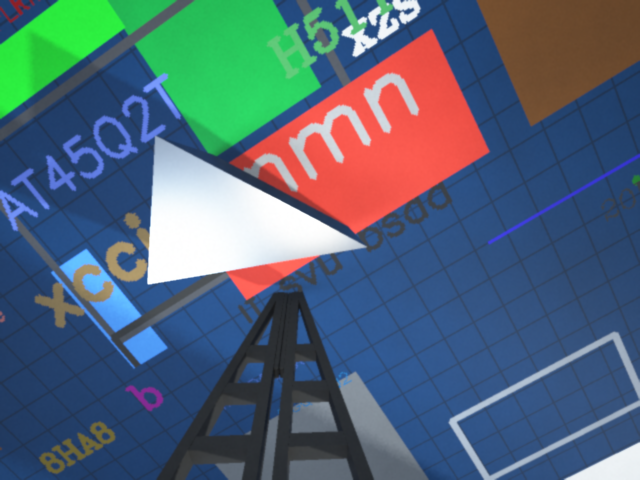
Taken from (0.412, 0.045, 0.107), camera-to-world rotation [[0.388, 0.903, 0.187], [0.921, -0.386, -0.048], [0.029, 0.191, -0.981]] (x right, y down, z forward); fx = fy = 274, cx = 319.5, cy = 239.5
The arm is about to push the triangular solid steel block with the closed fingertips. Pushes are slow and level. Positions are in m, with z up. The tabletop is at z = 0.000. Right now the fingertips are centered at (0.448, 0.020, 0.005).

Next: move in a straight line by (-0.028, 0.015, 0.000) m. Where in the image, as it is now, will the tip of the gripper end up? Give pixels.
(294, 215)

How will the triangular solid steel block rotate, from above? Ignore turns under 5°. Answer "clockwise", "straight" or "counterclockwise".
counterclockwise
